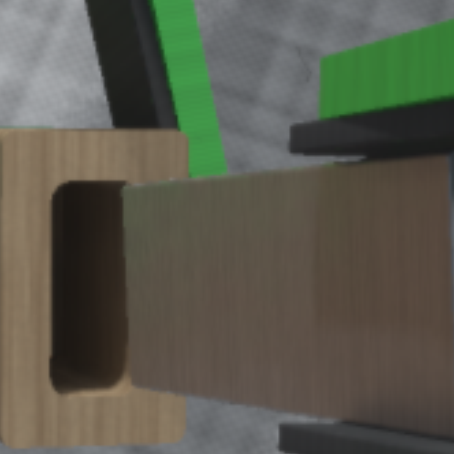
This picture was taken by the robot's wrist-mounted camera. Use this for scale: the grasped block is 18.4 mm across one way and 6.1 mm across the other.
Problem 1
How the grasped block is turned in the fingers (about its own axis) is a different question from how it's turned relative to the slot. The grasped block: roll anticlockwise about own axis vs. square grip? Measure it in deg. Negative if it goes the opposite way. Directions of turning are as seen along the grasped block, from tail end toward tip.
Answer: 5

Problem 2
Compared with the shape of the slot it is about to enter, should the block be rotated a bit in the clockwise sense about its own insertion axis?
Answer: Yes

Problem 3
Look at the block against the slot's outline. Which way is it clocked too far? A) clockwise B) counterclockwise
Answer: B

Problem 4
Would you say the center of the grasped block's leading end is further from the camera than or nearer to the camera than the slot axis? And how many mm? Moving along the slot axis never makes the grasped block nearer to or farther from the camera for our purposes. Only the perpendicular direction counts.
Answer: nearer, 0.8 mm

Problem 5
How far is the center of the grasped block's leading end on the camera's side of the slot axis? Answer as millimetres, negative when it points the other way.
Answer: 0.8

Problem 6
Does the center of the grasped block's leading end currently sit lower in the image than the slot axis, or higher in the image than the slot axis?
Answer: higher

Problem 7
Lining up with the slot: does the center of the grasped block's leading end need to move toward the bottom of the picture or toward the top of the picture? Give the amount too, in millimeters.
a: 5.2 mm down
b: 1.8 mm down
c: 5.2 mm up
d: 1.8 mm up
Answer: b

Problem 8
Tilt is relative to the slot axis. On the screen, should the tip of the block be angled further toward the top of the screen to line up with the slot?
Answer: Yes

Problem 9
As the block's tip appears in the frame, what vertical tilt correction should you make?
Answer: Tip tilted up
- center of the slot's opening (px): [95, 289]
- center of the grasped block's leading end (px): [158, 285]
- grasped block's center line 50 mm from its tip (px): [393, 291]
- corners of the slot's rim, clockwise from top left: [51, 180], [141, 180], [138, 395], [49, 397]
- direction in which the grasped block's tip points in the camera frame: [-0.23, -0.05, 0.97]

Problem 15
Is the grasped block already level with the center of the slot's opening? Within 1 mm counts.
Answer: no
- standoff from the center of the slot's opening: 21.0 mm
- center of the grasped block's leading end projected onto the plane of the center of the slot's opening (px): [92, 269]
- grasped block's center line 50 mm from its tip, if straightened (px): [383, 337]
